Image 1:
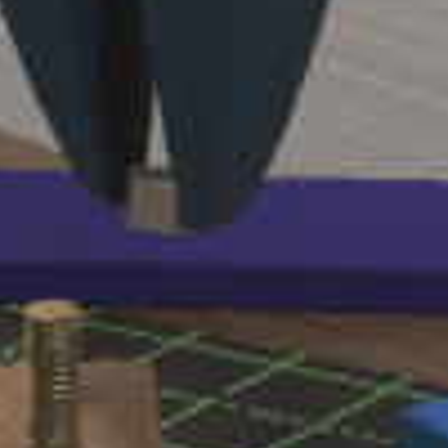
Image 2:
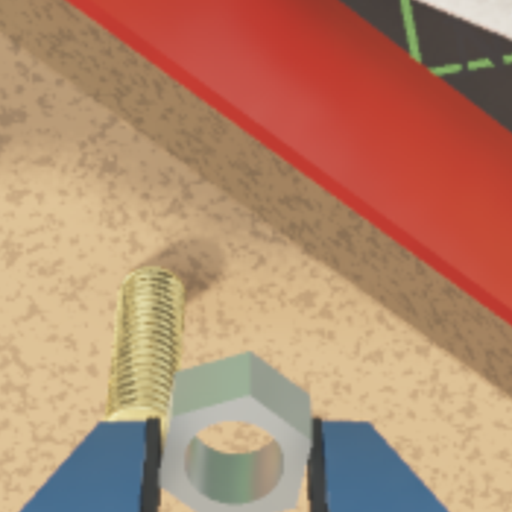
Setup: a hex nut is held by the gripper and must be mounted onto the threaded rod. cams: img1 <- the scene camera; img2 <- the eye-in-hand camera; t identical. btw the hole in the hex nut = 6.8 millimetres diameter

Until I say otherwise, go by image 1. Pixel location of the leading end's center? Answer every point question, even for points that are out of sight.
[173, 222]

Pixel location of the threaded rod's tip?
[52, 308]

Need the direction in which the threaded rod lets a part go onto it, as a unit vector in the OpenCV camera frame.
[-0.01, 0.97, 0.23]

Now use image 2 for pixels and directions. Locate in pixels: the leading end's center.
[235, 413]

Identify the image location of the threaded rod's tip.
[140, 436]

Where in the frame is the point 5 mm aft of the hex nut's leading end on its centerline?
[234, 462]

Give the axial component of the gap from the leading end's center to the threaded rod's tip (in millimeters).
8.9 mm

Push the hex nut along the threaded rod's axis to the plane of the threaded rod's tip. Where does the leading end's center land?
[236, 328]

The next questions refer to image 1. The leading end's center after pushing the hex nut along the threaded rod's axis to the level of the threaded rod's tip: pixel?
[173, 302]

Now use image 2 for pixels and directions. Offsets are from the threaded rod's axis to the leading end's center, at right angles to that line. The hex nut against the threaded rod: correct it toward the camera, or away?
away

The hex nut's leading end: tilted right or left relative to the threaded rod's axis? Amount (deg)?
right, 0.9 degrees

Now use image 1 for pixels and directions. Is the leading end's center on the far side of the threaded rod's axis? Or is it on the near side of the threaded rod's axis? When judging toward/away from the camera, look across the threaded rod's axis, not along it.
far side

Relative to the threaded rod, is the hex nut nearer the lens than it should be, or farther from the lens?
Farther

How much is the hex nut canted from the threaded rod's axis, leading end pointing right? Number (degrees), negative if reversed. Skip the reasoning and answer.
-2.6

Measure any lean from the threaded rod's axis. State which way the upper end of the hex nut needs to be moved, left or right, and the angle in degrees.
Left, 2.6 degrees

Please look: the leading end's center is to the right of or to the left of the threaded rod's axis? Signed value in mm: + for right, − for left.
12.7
